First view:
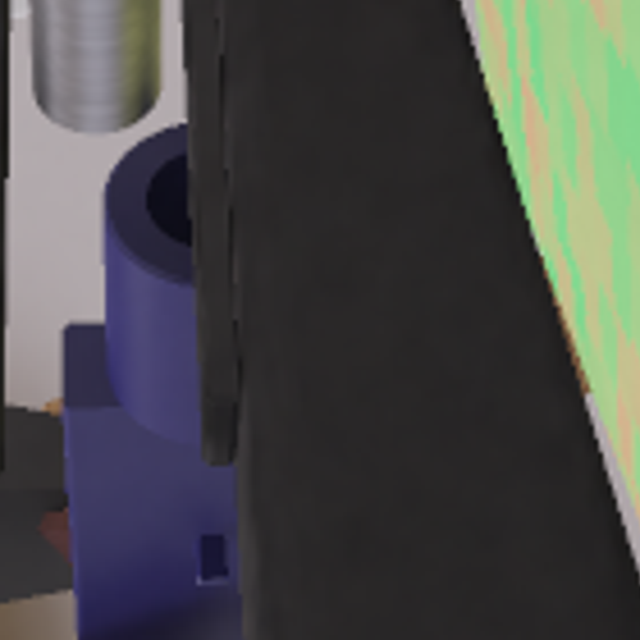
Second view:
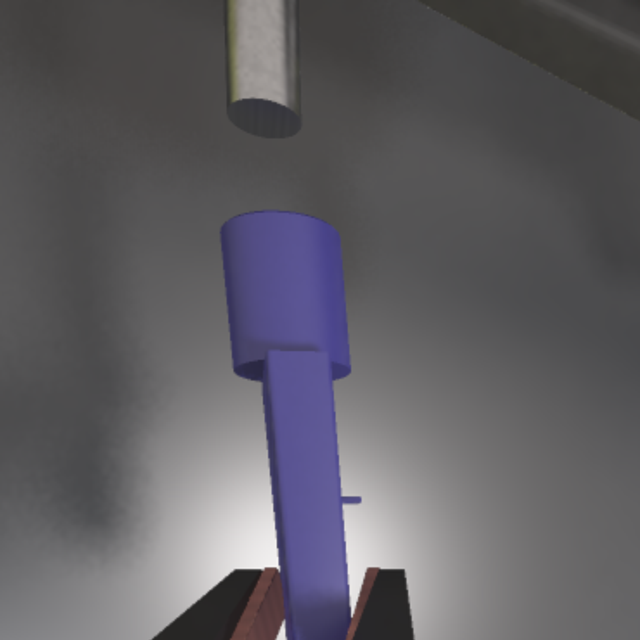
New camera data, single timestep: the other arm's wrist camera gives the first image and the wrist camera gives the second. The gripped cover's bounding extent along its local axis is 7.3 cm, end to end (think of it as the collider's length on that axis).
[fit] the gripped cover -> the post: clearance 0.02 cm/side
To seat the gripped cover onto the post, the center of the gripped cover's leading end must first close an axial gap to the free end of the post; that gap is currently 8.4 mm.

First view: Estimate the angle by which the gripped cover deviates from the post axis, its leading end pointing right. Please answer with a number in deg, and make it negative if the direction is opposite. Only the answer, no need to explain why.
-1
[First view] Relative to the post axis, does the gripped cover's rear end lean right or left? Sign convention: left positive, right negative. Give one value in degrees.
-1
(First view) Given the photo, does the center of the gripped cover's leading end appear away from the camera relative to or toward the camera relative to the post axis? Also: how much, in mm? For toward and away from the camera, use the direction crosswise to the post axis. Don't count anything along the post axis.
Toward, 1.4 mm
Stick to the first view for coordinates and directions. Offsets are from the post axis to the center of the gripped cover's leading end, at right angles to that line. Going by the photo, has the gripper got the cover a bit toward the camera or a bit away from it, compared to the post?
A bit toward the camera, 1.4 mm.
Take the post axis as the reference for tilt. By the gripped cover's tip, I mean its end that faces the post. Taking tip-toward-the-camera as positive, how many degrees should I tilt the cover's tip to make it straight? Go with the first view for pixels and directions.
4 degrees
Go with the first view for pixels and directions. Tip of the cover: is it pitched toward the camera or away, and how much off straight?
Away, 4°
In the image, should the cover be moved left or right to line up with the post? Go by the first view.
Left
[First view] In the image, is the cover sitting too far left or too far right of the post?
Right
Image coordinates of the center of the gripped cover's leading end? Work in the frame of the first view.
(212, 197)
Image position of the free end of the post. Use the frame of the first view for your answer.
(97, 83)
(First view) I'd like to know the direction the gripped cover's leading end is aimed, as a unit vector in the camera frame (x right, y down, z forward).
[0.04, -0.80, -0.60]
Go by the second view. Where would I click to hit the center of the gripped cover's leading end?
(281, 233)
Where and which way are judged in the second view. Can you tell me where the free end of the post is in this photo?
(264, 119)
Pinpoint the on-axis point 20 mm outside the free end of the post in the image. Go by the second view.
(269, 321)
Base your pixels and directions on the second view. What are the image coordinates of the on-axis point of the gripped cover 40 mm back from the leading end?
(313, 594)
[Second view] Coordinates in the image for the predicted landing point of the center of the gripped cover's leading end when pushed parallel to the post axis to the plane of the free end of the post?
(279, 154)
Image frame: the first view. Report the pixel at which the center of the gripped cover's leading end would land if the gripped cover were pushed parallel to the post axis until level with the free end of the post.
(215, 103)
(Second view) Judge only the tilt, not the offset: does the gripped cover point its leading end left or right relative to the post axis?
Left
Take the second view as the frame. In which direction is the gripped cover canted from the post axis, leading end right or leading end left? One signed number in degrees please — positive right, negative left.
-4
